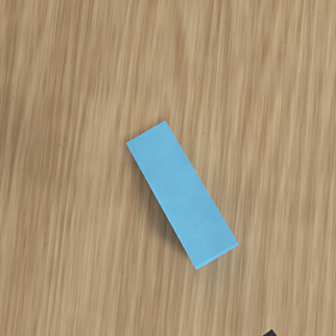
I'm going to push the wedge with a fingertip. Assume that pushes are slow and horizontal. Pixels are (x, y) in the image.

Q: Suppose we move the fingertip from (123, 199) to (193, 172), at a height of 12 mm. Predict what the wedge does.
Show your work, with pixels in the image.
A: In the image, it goes mostly right.
The center of mass is at (190, 210).
The push's line passes above the center of mass.
Pushing right, above the center of mass, turns it clockwise.
Answer: It slides, and turns clockwise by about 45° (seen from above).
